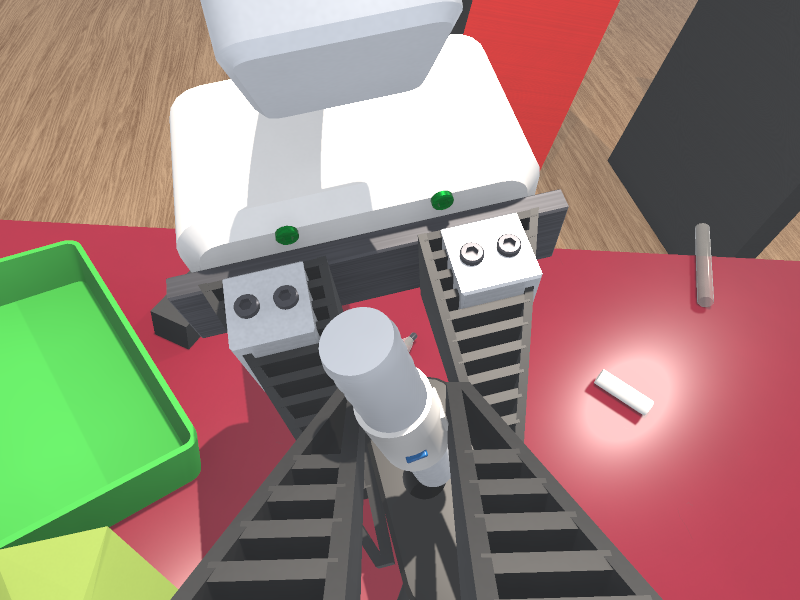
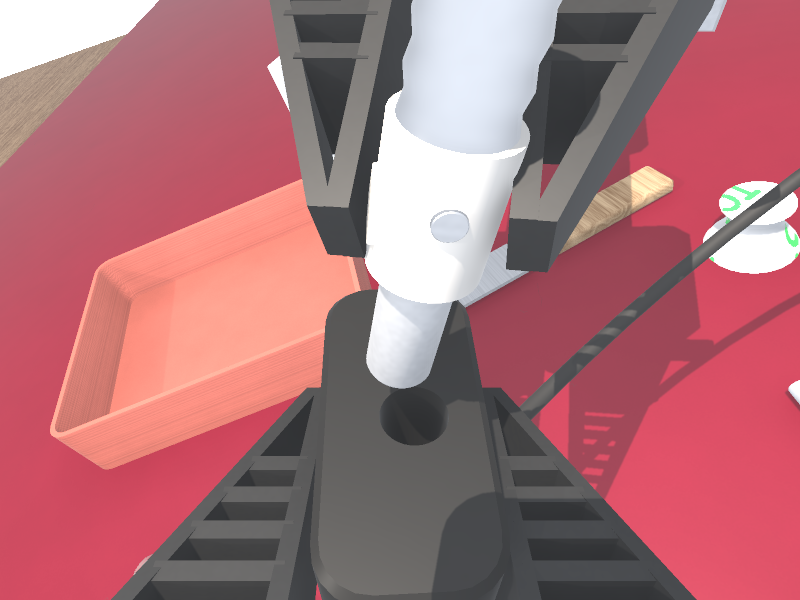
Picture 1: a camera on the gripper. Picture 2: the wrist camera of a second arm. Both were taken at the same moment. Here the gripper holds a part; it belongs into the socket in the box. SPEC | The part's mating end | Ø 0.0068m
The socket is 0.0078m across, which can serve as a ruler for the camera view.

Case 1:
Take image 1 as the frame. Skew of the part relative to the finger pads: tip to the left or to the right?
Right
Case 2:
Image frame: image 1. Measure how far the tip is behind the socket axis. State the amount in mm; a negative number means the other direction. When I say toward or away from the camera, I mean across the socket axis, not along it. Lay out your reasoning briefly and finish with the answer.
Image 1: tip at [434, 466], socket at [424, 476]
Image 2: tip at [398, 362], socket at [414, 415]
Let g be the gap along the axis, d the offset away from image 1's camera, and s the offset to the right in image 1
s ≈ 1.9 mm
In image 1 it looks 1.3 mm out along the axis: 0.31 g + 0.95 d - 0.03 s = 1.3
In image 2 it looks 5.3 mm out along the axis: 0.56 g - 0.82 d + 0.06 s = 5.3
Solving: g = 7.7 mm, d = -1.1 mm
So: -1.1
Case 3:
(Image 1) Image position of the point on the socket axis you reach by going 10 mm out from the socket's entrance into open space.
[421, 457]
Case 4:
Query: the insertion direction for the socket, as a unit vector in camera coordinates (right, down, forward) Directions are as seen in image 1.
[0.09, 0.57, 0.82]
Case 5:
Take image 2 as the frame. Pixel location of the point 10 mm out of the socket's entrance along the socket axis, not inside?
[416, 356]
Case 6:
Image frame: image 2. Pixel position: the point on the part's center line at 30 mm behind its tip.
[468, 79]
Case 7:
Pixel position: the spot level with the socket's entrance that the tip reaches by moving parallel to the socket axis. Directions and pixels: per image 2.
[398, 405]
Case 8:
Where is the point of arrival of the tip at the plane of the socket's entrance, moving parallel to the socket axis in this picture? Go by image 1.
[436, 481]
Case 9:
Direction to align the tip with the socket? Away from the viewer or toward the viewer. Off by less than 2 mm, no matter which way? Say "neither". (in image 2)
neither
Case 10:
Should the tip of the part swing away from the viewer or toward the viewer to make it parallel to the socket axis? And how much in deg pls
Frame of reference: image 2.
Toward, 1°
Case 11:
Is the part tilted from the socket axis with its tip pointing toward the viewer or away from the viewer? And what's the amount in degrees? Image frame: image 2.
Away, 1°
